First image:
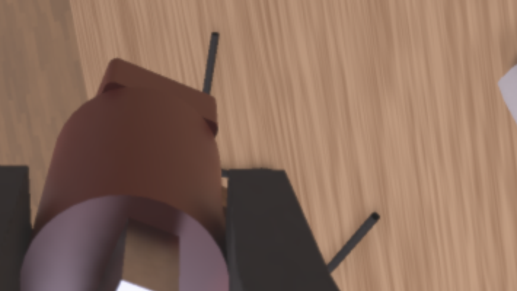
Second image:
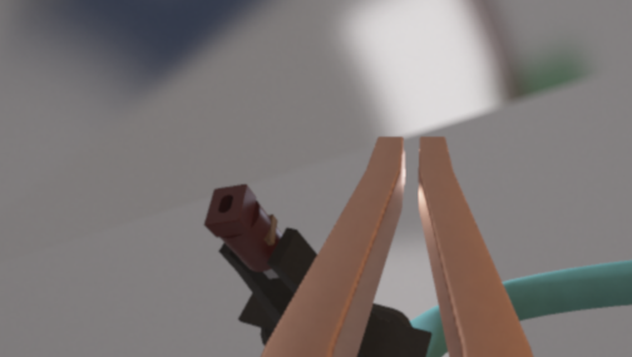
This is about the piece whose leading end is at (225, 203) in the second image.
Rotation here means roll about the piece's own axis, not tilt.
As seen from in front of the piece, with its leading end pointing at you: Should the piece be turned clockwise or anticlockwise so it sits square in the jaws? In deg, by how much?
clockwise, 22°
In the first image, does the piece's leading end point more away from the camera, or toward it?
away
